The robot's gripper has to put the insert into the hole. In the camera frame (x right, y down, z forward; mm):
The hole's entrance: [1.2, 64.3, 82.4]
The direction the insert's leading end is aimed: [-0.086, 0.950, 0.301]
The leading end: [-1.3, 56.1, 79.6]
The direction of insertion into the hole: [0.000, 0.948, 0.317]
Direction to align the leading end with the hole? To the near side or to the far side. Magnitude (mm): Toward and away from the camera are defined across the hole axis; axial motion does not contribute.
0.1 mm to the far side
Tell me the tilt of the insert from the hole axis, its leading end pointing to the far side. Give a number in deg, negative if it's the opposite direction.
-1
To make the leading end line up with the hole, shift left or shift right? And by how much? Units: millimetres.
2.5 mm right
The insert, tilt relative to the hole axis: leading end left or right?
Left
